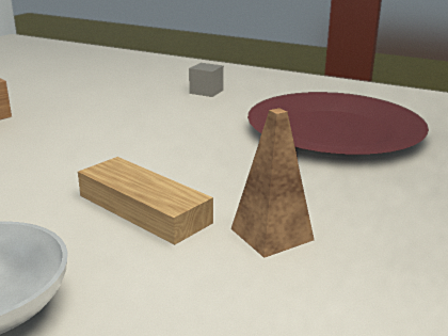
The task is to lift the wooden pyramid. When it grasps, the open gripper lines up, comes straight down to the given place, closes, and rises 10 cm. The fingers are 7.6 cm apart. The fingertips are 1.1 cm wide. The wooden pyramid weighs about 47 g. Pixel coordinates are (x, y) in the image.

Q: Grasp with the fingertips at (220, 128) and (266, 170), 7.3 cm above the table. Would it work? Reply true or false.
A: false
